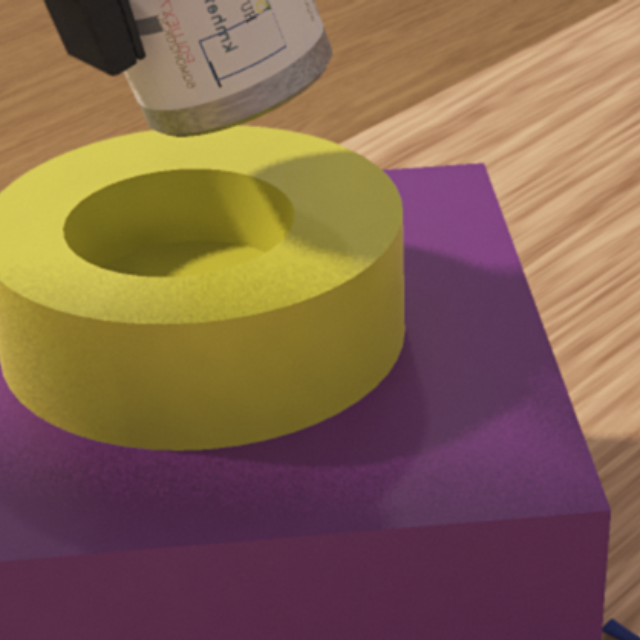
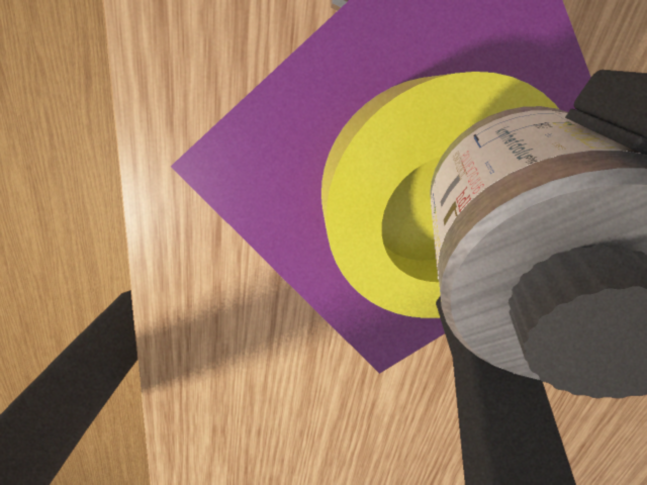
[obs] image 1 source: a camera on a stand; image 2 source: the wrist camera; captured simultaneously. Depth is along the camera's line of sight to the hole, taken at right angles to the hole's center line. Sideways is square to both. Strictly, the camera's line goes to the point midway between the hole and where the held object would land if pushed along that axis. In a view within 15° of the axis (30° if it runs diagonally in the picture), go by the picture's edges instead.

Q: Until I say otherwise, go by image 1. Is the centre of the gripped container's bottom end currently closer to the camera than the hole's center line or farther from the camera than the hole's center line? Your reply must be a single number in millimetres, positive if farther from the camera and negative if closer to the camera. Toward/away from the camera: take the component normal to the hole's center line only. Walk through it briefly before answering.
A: Image 1: leading end at (242, 91), hole at (179, 219)
Image 2: leading end at (510, 186), hole at (449, 223)
Let g be the gap along the axis, d the offset away from image 1's camera, and s the offset to the right in image 1
s ≈ 20.2 mm
In image 1 it looks 33.1 mm out along the axis: 0.89 g + 0.46 d - 0.01 s = 33.1
In image 2 it looks 5.9 mm out along the axis: 0.53 g - 0.83 d + 0.17 s = 5.9
Solving: g = 29.3 mm, d = 15.7 mm
So: 15.7
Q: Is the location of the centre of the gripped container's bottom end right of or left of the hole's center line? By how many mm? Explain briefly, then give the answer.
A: Leading end at (242, 91), hole at (179, 219)
Gap along the axis ≈ 29.4 mm
Pushed straight in, it lands at (249, 188)
Its miss has a component of 72.6 px right
Scale that way ≈ 3.59 px/mm
Offset = 72.6 / 3.59 = 20.2 mm
So: 20.2 mm right
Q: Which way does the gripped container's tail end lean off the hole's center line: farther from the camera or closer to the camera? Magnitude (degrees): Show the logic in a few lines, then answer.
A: If it were straight, the gripped container would be seen about 67° from end-on
It's seen about 72° from end-on
Its tail end leans 72 - 67 = 5° farther from the camera, so its leading end points closer to the camera
So: 5 deg farther
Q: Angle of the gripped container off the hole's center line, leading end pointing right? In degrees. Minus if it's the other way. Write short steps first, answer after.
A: Leading end at (242, 91)
20 mm back along its center line: (214, 24)
If it were straight, that would be at (236, 21)
The difference has a component of 22.9 px left
At about 3.76 px/mm, that's 22.9 / 3.76 = 6.1 mm
Its tail end leans asin(6.1 / 20) = 18° that way, so its leading end points right
So: 18
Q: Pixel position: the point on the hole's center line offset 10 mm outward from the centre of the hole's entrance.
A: (175, 187)
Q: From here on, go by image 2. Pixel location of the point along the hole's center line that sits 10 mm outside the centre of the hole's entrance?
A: (458, 231)
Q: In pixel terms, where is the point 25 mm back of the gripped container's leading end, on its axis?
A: (531, 219)
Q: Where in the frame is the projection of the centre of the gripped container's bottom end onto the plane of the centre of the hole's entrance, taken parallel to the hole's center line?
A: (471, 169)
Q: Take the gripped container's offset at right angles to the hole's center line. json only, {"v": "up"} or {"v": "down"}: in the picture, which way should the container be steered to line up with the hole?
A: {"v": "down"}
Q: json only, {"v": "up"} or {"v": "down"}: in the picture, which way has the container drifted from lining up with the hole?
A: {"v": "up"}
